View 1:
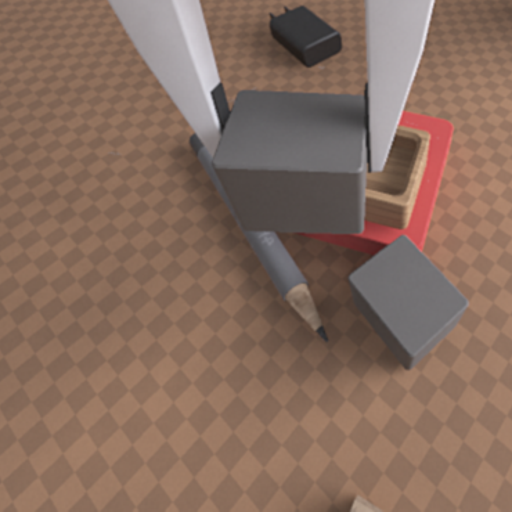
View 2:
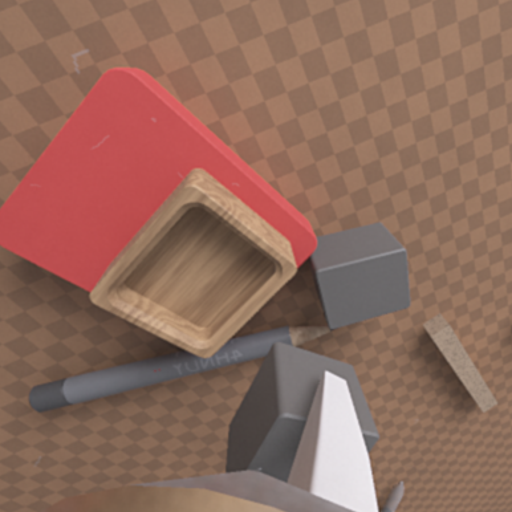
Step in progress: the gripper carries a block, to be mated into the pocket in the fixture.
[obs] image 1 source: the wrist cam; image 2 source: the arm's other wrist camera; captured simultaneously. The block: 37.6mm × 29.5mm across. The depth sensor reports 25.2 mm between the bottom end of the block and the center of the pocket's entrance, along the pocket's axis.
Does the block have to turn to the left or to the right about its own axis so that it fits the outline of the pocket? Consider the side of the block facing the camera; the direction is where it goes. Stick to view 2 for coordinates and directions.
Right

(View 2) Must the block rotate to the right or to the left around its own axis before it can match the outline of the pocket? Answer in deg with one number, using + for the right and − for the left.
16.4

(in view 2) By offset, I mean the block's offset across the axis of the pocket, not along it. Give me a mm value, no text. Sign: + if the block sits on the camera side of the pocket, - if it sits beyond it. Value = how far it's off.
-29.9

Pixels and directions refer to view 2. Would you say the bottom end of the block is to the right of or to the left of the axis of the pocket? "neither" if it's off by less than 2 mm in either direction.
Right

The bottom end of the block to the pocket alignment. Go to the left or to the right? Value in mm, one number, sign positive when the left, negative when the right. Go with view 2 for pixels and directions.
28.4

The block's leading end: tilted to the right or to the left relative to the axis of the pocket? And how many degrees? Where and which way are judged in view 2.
Right, 1.5 degrees

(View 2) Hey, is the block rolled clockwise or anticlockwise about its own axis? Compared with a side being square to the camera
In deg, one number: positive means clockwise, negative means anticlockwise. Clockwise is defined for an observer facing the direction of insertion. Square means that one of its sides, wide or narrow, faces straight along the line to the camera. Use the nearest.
31.0

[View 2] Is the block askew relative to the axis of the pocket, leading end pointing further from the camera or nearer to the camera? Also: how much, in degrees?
Further, 4.0 degrees

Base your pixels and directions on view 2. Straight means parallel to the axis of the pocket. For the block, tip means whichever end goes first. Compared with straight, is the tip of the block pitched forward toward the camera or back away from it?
The tip is pitched back away from the camera.
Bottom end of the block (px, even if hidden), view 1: (309, 195)
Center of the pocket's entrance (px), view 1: (365, 153)
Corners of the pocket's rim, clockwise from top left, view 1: (335, 118), (419, 136), (399, 195), (307, 171)
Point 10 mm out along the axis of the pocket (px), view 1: (364, 139)
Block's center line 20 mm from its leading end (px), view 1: (301, 156)
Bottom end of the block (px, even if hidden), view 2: (291, 395)
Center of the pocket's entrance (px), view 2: (199, 283)
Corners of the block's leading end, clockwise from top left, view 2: (275, 341), (352, 366), (305, 440), (229, 426)
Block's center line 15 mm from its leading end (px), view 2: (296, 428)
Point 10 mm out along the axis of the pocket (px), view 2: (196, 298)
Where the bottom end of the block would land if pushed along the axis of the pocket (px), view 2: (284, 350)
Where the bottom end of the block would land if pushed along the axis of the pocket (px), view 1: (320, 229)

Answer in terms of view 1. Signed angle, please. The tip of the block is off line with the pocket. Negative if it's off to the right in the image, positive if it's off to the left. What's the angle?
3.6°

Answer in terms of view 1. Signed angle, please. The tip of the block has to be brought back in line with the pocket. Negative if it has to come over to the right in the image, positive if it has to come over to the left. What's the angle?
-3.6°

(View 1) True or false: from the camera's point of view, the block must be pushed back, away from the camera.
True
